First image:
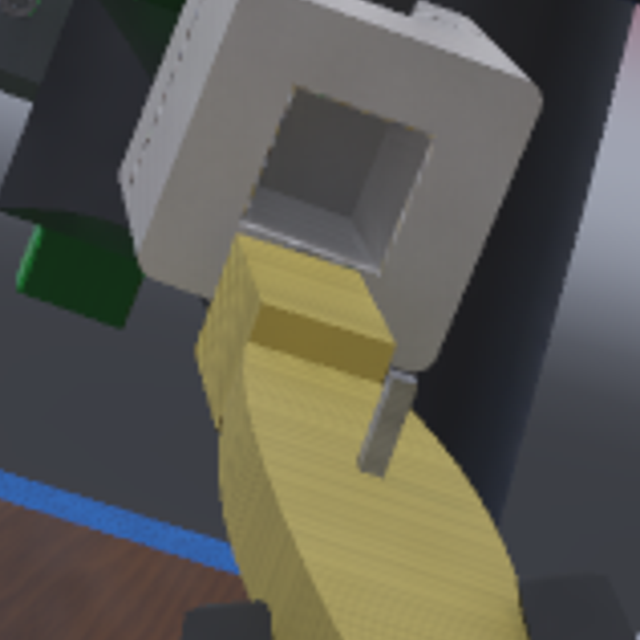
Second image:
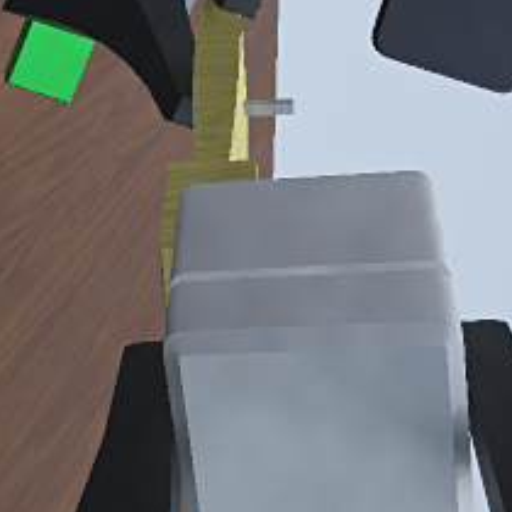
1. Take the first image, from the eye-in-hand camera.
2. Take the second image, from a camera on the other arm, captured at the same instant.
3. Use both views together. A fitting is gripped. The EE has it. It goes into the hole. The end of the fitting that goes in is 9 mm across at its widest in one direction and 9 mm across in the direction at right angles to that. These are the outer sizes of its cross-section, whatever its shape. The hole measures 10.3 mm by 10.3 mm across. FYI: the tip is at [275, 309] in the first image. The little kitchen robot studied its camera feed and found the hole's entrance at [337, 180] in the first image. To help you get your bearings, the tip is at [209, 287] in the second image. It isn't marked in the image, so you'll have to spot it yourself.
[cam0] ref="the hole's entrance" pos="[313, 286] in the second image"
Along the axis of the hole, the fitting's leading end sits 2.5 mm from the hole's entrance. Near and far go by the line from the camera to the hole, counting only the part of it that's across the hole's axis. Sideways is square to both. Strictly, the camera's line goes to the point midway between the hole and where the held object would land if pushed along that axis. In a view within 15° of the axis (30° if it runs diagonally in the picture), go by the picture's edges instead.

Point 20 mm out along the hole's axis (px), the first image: [380, 257]
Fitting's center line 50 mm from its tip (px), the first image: [382, 587]
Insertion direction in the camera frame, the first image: [0.06, -0.18, 0.98]
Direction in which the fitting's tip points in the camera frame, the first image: [0.06, -0.18, 0.98]
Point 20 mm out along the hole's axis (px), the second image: [308, 183]
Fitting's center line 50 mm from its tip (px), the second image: [223, 71]
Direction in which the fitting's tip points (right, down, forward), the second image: [-0.17, 0.36, -0.92]
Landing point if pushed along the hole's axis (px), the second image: [208, 302]
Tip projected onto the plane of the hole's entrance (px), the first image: [271, 299]
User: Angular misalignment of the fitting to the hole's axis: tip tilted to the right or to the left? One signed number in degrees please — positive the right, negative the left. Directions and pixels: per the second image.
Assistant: 0
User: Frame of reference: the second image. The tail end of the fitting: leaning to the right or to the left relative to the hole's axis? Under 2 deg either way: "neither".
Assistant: neither
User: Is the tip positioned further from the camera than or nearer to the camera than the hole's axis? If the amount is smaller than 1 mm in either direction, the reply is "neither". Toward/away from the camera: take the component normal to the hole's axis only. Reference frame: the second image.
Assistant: Further
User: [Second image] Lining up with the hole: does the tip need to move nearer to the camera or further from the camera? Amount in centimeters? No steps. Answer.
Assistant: Nearer, 0.2 cm
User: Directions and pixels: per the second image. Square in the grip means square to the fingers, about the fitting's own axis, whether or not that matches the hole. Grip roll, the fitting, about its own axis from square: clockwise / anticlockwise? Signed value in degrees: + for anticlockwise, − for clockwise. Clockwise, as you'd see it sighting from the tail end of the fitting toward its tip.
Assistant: -26
